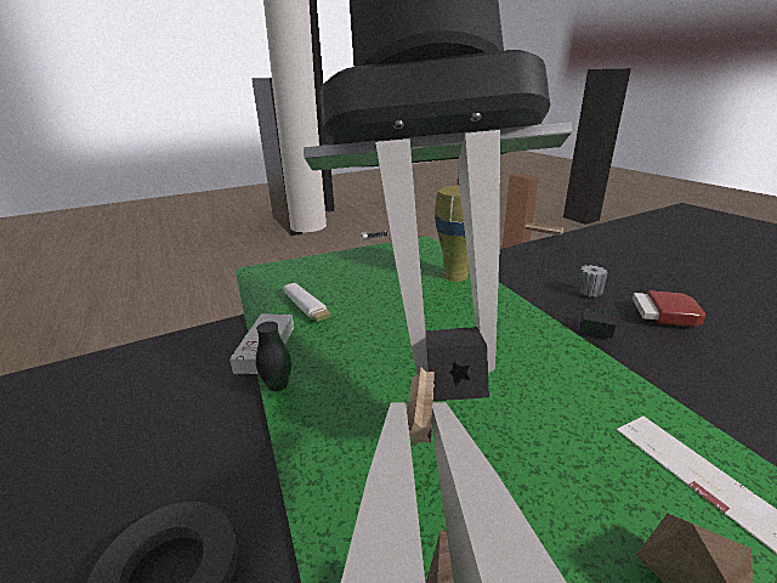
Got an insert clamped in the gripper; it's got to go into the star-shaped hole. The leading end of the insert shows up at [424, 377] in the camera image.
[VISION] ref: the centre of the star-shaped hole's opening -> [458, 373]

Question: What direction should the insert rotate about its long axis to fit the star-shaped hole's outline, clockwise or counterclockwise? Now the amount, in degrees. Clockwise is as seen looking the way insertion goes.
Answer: counterclockwise, 5°
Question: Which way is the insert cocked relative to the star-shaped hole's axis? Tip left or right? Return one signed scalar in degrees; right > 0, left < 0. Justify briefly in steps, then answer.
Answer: Tip at [424, 377]
30 mm back along its center line: [420, 416]
If it were straight, that would be at [428, 414]
The difference has a component of 8.3 px left
At about 2.84 px/mm, that's 8.3 / 2.84 = 2.9 mm
Its rear end leans asin(2.9 / 30) = 6° that way, so its tip points right
So: 6
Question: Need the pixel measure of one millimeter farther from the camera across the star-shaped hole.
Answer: 2.2
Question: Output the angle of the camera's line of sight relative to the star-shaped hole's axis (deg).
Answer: 26°
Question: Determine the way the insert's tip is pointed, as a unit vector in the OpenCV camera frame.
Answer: [0.12, -0.26, 0.96]
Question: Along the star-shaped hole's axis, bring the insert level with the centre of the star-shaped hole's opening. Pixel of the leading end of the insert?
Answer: [424, 374]
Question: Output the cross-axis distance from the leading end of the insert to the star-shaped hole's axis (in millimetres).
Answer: 14.8 mm
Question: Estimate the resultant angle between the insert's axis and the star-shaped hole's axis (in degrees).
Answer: 6°
